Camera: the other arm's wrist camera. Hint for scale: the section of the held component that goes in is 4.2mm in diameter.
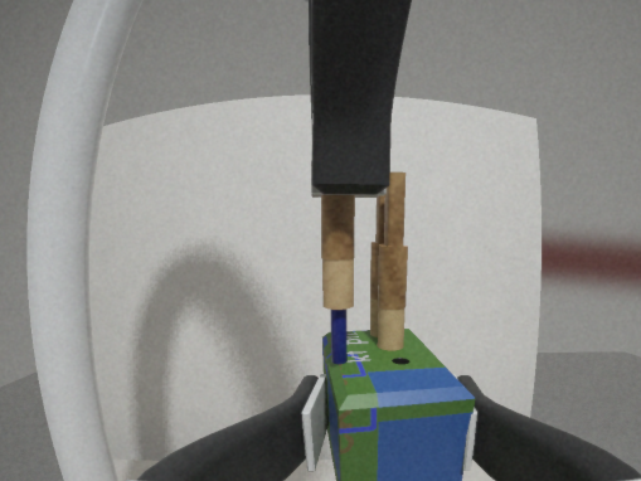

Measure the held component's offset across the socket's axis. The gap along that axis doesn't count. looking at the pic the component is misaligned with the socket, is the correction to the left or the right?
to the right
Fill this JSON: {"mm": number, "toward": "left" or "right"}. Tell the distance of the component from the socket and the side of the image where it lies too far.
{"mm": 16.5, "toward": "left"}
